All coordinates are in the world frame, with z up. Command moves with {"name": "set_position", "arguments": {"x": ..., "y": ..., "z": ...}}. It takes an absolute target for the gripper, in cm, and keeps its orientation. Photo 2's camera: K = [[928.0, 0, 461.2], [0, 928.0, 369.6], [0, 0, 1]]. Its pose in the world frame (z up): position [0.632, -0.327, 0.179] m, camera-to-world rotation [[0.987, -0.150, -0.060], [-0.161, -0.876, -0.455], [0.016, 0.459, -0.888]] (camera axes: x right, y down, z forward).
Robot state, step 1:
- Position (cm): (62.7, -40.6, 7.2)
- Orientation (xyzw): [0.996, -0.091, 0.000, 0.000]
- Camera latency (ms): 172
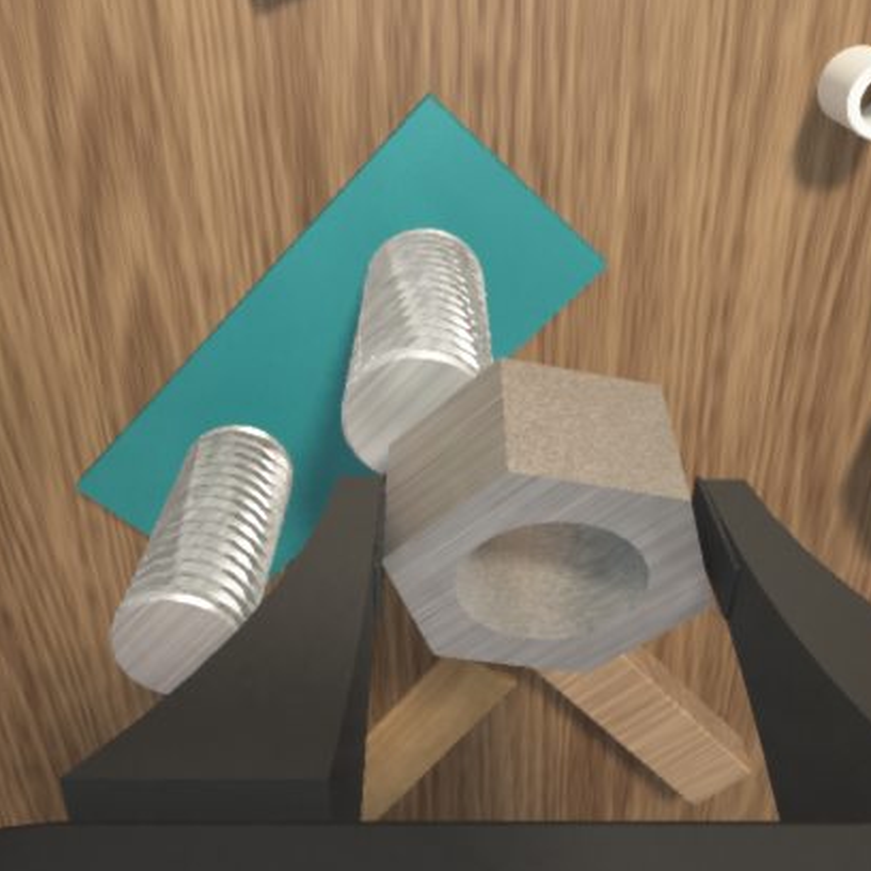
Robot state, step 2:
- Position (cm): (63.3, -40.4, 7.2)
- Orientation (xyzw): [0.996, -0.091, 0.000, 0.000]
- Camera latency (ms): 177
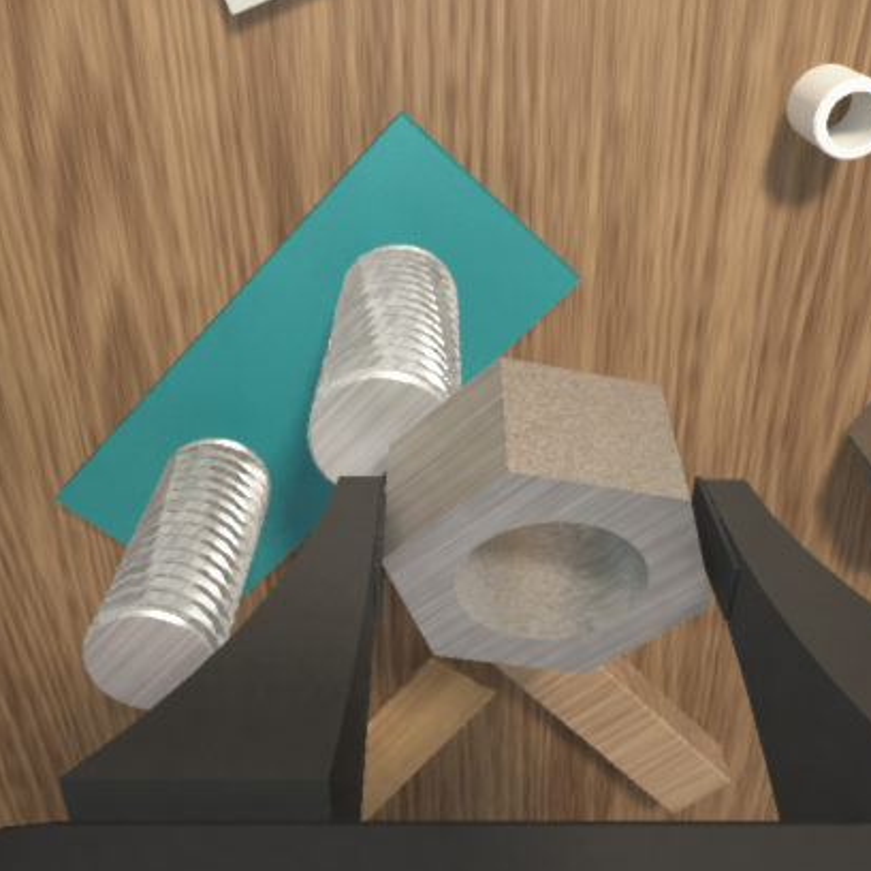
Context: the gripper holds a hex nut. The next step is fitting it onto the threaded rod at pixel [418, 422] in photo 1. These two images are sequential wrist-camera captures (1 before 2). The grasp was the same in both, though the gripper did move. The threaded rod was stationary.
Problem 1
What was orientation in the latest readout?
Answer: [0.996, -0.091, 0.000, 0.000]

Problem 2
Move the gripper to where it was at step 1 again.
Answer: {"name": "set_position", "arguments": {"x": 62.7, "y": -40.6, "z": 7.2}}

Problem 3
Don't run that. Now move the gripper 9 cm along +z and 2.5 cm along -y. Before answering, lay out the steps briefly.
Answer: Now at (63.3, -40.4, 7.2)
Move by (0.0, -2.5, 9.0)
x: 63.3 + 0.0 = 63.3
y: -40.4 - 2.5 = -42.9
z: 7.2 + 9.0 = 16.2
Final answer: {"name": "set_position", "arguments": {"x": 63.3, "y": -42.9, "z": 16.2}}
